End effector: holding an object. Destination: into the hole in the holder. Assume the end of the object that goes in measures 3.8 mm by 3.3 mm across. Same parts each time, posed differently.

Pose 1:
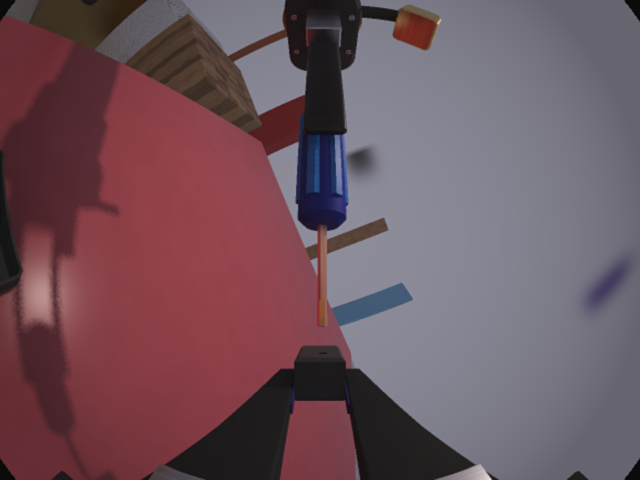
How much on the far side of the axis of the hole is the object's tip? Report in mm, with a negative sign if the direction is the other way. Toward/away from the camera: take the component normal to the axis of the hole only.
0.0

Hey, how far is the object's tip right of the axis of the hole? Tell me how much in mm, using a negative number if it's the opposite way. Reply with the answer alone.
0.0

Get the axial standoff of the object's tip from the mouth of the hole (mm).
10.4 mm

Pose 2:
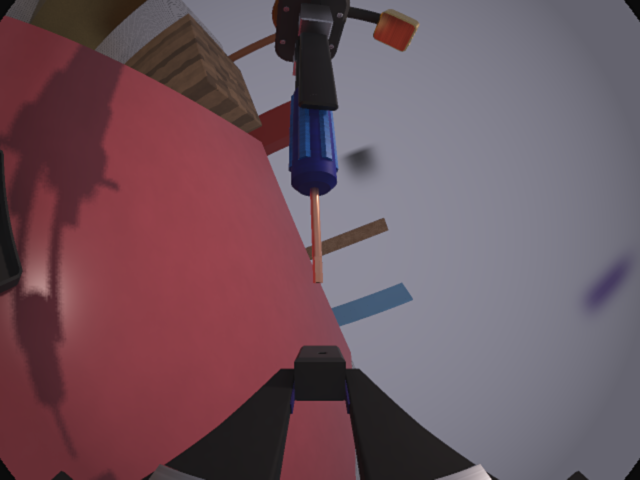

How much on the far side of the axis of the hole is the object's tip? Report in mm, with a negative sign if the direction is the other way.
-0.9

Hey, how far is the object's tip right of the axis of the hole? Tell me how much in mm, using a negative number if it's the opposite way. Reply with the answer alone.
-1.5

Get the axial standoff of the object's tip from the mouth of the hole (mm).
26.7 mm

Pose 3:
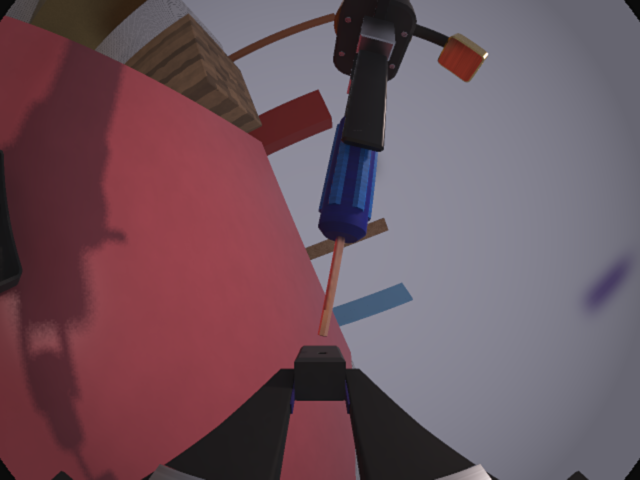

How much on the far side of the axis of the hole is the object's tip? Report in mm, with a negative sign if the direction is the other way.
1.3

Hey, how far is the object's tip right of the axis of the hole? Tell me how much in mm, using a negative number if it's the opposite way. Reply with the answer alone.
0.0

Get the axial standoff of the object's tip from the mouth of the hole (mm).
6.6 mm

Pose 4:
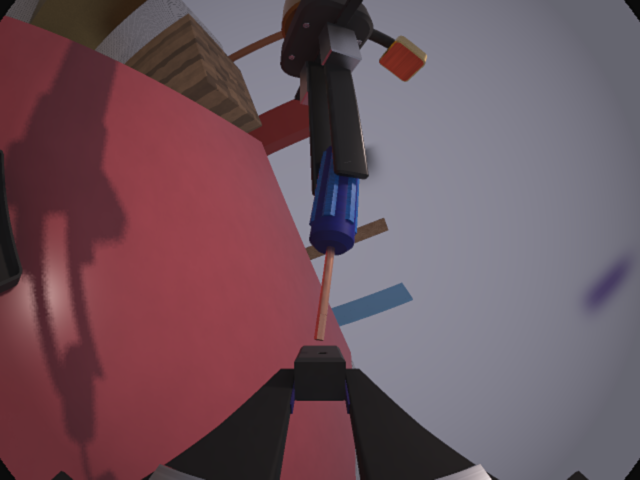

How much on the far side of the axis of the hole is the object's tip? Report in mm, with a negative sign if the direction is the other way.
-0.1

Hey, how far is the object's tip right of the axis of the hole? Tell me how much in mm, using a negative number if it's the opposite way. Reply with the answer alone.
-1.3

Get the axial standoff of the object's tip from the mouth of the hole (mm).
5.0 mm

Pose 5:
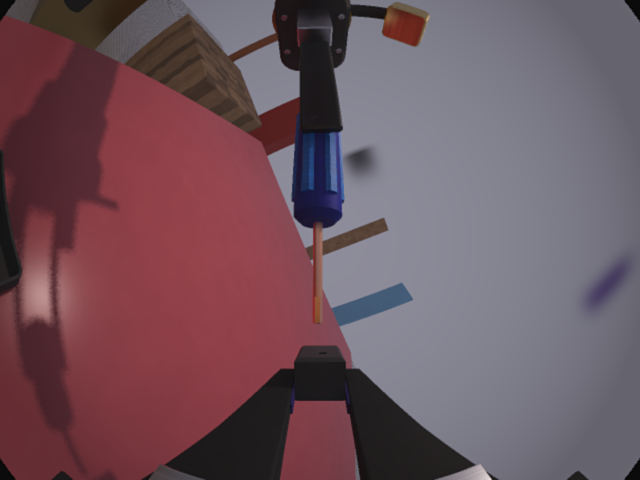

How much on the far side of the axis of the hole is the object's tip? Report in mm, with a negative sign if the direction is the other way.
-0.1

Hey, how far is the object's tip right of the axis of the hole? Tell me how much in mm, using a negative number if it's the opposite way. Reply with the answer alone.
-1.7

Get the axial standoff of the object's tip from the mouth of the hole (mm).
11.5 mm

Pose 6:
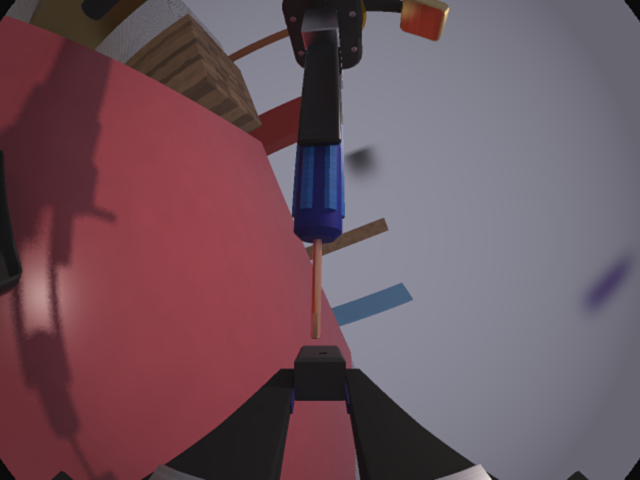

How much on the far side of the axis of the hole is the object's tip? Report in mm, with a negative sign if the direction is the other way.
3.9

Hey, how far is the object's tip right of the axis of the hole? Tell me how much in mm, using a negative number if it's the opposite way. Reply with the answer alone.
-2.6

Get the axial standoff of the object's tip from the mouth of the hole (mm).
5.2 mm
